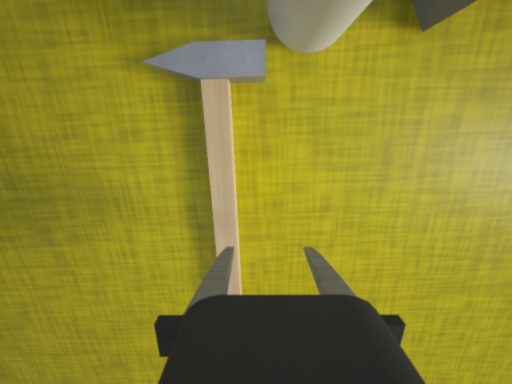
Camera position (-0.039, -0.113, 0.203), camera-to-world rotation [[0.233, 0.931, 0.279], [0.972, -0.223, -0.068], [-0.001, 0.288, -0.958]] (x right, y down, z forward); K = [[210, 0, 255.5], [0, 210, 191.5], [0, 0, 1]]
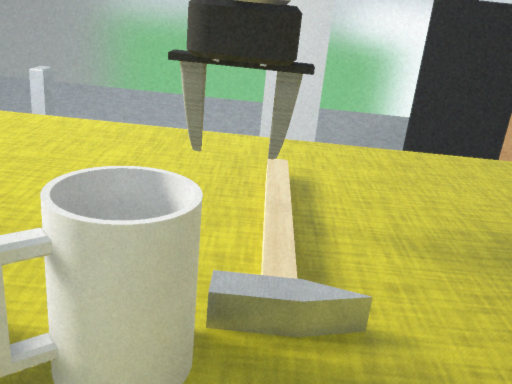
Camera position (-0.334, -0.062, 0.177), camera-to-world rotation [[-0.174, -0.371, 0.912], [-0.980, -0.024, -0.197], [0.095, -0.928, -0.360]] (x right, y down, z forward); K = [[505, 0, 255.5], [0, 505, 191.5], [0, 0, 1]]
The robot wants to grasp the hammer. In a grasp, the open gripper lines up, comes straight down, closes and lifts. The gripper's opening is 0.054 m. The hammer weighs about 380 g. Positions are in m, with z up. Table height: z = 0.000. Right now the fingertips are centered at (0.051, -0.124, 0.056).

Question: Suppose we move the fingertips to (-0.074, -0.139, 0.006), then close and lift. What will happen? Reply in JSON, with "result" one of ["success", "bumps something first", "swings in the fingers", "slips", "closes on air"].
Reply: {"result": "success"}
